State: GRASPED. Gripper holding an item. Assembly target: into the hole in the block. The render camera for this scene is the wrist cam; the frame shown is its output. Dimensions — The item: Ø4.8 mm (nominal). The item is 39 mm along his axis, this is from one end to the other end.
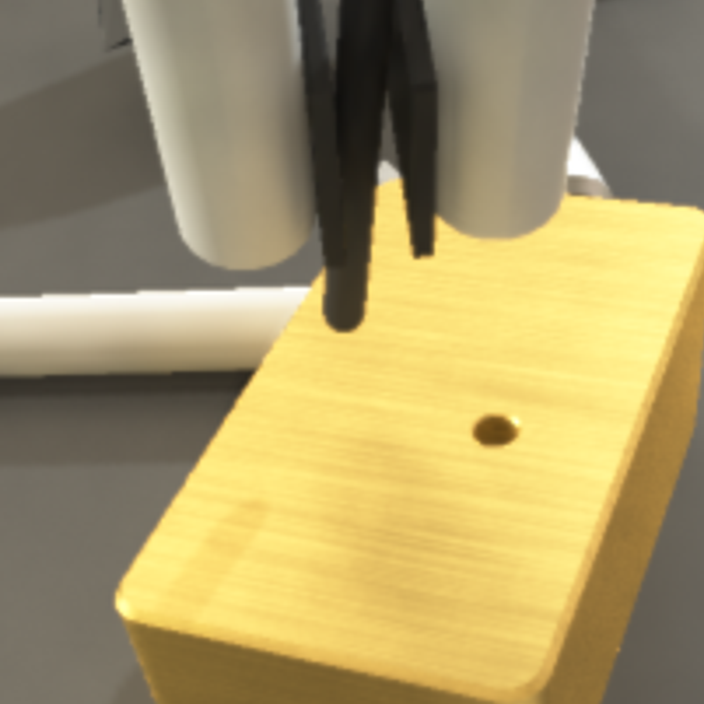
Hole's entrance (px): (495, 429)
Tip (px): (342, 327)
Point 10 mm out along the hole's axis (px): (491, 355)
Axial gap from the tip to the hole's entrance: 8.9 mm
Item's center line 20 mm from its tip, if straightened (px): (316, 154)
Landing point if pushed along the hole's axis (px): (352, 391)
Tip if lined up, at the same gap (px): (492, 364)
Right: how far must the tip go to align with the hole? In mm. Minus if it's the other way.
+15.6
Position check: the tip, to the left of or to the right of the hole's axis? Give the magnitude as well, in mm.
15.6 mm left
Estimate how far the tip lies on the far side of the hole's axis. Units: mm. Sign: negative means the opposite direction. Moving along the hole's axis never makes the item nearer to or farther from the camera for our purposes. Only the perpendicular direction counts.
+9.5
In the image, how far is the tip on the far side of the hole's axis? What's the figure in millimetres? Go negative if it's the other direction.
+9.5
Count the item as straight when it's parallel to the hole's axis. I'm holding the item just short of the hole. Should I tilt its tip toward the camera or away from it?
Toward the camera.
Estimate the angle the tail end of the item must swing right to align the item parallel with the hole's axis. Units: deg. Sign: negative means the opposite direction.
-11
